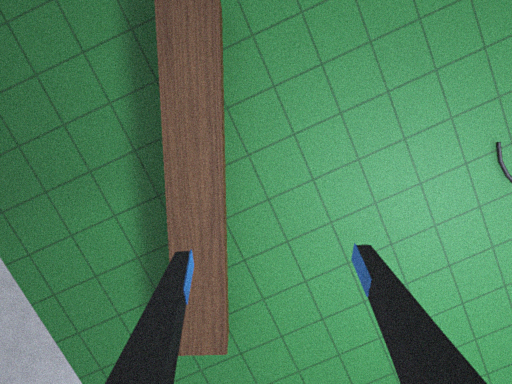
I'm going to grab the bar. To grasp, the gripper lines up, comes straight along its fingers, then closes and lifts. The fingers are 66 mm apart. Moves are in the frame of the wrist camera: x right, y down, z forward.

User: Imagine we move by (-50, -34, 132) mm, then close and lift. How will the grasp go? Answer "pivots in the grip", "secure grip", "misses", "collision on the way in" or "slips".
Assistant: secure grip

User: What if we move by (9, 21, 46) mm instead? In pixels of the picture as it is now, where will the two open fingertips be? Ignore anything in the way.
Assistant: (224, 279) and (344, 274)

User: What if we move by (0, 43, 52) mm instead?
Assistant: (210, 315) and (326, 310)

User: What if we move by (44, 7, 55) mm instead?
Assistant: (288, 250) and (401, 246)

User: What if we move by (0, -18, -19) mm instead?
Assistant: (183, 216) and (367, 210)

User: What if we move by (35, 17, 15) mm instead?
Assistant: (275, 289) and (418, 283)

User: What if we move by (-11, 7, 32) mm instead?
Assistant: (184, 259) and (313, 254)

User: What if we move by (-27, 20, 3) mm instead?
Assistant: (128, 304) and (286, 298)

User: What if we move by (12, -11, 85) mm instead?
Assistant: (234, 215) and (333, 212)
